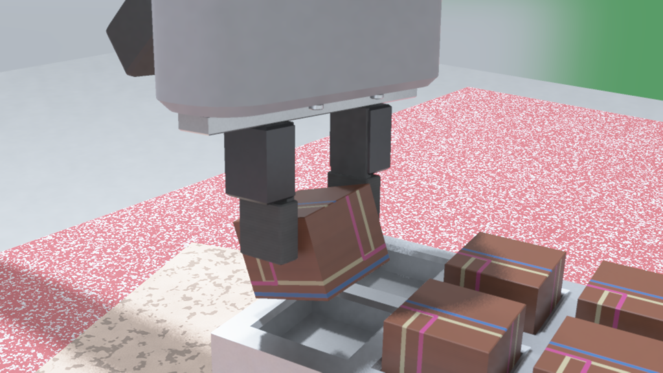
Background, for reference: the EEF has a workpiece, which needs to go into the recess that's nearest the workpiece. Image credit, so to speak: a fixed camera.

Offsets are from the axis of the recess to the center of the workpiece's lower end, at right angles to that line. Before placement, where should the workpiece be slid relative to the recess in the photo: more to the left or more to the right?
It should be slid more to the right.

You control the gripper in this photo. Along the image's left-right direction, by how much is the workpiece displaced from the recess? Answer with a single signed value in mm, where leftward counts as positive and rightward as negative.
+2.0 mm

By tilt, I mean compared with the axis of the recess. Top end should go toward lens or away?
toward

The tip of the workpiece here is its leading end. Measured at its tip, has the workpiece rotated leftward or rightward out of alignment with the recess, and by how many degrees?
Rightward, 16°

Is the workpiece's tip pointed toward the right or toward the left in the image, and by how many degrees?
Toward the right, 16°

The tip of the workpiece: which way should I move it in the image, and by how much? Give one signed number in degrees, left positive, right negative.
16°
